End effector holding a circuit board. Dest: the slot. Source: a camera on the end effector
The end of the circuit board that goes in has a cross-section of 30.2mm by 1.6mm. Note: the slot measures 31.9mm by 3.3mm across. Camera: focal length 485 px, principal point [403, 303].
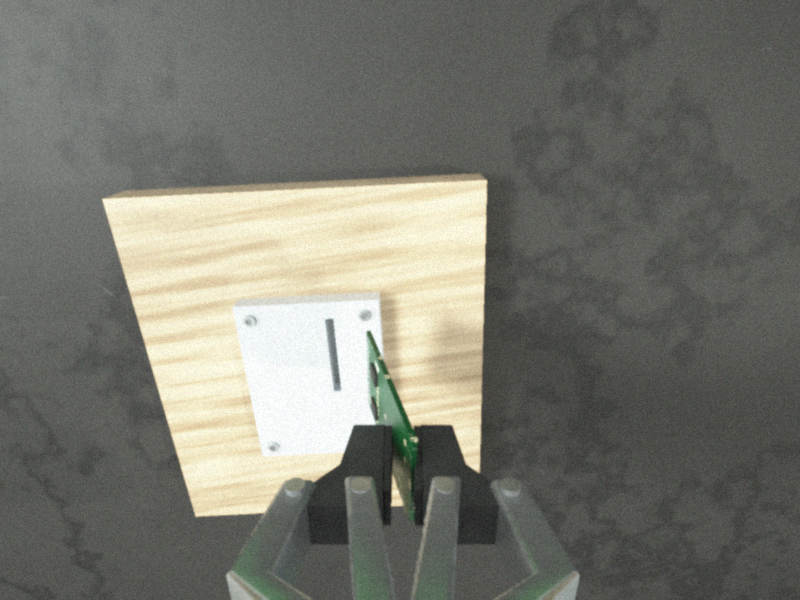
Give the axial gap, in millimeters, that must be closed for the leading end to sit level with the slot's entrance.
19 mm
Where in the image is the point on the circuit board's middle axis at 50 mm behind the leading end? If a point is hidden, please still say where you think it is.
[412, 482]
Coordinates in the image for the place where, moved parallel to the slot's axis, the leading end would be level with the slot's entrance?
[371, 341]
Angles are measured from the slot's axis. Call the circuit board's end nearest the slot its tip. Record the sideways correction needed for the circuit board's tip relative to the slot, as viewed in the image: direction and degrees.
Right, 16°
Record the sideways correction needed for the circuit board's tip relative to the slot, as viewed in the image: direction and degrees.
Right, 16°
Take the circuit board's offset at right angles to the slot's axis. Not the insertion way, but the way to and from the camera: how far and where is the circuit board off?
9 mm too close to the camera
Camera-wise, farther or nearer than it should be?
Nearer
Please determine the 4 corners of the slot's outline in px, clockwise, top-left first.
[324, 318], [333, 318], [341, 391], [333, 391]
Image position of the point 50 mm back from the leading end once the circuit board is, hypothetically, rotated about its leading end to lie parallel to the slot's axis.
[361, 472]
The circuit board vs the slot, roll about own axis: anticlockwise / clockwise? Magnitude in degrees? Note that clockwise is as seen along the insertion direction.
Clockwise, 3 deg
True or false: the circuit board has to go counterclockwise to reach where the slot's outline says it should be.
True.
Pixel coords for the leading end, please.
[369, 367]
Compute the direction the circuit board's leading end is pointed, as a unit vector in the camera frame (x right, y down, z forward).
[-0.28, -0.49, 0.83]
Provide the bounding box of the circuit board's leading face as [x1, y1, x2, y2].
[365, 329, 372, 401]
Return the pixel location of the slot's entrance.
[333, 356]
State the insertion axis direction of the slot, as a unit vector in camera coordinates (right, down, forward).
[-0.02, -0.40, 0.91]
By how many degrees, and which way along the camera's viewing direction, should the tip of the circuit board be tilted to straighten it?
4° away from the camera
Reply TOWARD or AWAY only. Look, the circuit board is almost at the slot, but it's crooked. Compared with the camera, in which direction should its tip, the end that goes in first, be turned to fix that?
AWAY
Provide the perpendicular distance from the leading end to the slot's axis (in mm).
16 mm
